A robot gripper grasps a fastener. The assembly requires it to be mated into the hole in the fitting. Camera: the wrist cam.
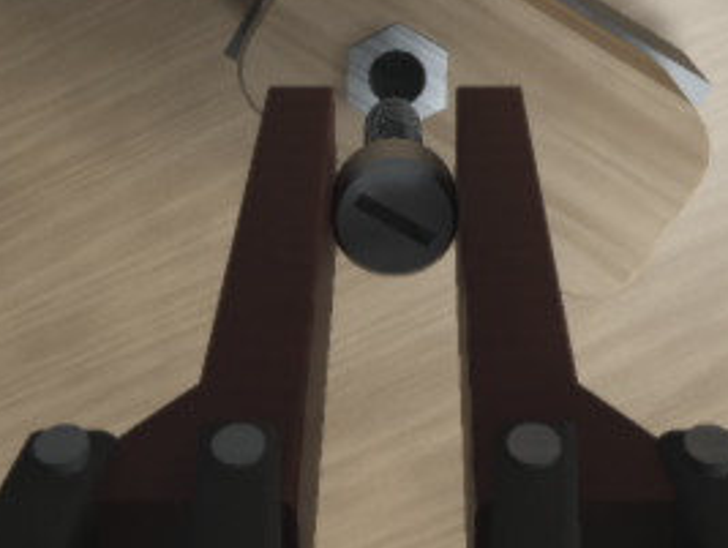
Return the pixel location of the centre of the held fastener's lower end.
(392, 123)
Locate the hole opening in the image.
(397, 78)
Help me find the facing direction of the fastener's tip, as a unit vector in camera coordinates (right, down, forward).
[-0.02, -0.23, 0.97]
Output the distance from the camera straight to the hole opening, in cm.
22.9 cm
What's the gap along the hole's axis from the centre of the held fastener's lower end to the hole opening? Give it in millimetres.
Can't tell exactly when looking along the axis: about 15 to 38 mm. A side view would help.
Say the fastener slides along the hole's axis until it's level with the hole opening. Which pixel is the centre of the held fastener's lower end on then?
(395, 76)
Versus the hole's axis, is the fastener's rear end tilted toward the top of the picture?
no
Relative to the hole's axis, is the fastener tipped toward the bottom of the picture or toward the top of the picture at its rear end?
down
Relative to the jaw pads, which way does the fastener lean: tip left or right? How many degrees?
left, 1°
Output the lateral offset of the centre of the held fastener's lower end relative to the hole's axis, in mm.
0.4 mm
